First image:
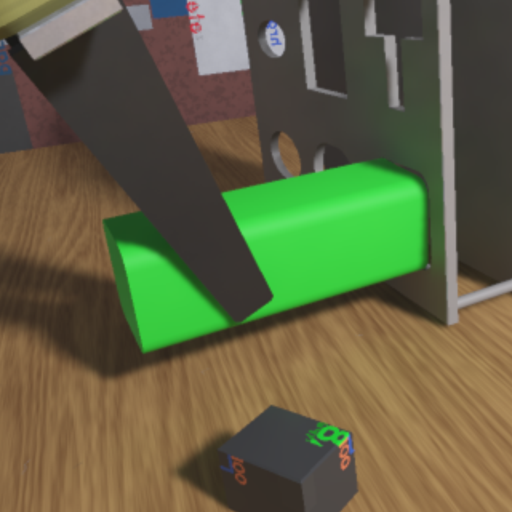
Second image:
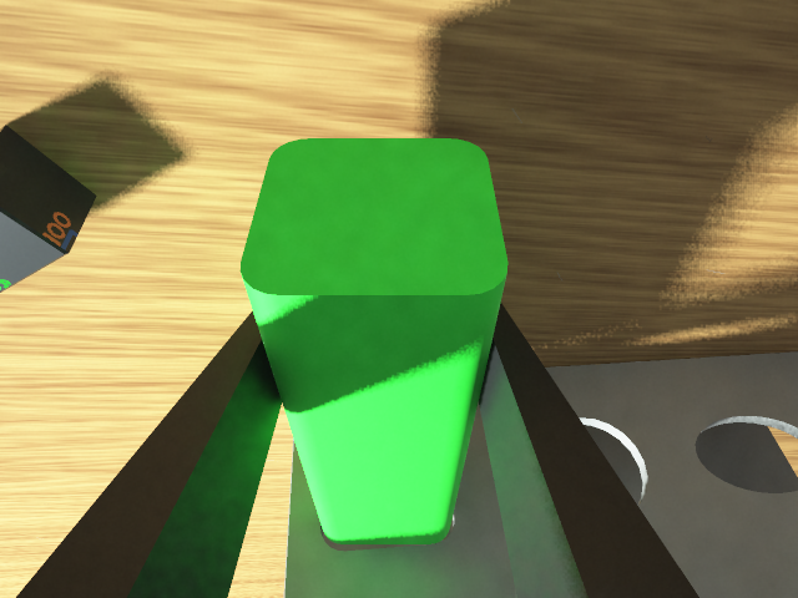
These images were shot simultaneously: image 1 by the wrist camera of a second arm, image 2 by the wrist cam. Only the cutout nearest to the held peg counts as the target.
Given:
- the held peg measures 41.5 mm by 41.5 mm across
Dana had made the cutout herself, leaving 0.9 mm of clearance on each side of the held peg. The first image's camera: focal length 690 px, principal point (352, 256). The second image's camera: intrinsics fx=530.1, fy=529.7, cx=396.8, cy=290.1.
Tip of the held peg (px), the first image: (401, 212)
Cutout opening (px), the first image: (402, 212)
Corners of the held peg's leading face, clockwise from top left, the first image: (375, 154), (428, 181), (428, 274), (378, 239)
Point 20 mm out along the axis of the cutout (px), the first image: (361, 223)
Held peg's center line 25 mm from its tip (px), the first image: (350, 226)
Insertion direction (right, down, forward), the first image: [0.88, -0.25, 0.40]
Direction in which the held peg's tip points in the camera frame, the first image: [0.88, -0.25, 0.40]
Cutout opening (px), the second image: (385, 479)
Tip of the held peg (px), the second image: (386, 479)
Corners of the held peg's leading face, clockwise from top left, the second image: (330, 423), (444, 423), (452, 544), (319, 544)
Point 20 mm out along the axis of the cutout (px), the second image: (384, 454)
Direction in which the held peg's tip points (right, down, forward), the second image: [0.00, 0.67, 0.75]
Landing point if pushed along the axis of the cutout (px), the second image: (386, 479)
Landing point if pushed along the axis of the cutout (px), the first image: (401, 212)
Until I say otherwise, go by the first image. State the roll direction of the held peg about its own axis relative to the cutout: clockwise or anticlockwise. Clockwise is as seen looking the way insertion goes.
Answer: Clockwise
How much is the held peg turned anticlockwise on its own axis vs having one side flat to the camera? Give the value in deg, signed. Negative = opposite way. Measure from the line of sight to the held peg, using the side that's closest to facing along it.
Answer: -26.5
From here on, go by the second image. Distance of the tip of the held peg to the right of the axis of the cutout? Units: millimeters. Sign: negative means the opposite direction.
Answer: 0.5
